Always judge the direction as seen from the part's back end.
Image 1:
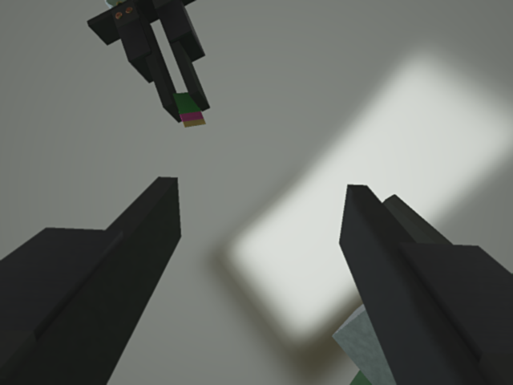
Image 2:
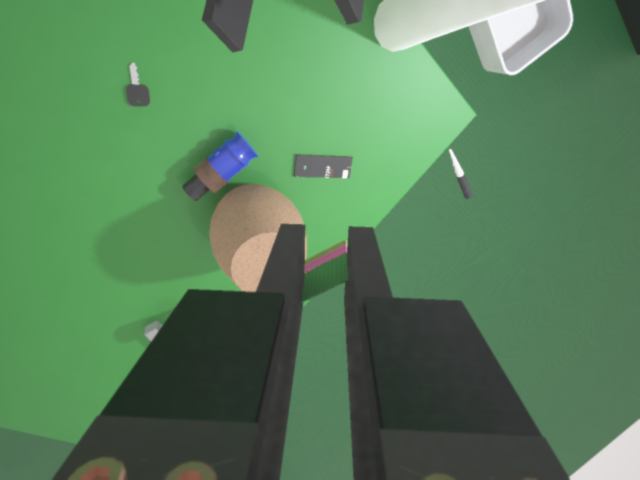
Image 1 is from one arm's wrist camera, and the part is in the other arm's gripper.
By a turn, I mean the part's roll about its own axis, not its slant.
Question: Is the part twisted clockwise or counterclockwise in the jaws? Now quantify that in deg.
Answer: counterclockwise, 31°

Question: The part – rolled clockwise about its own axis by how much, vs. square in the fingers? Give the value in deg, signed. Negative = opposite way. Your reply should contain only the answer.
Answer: -31
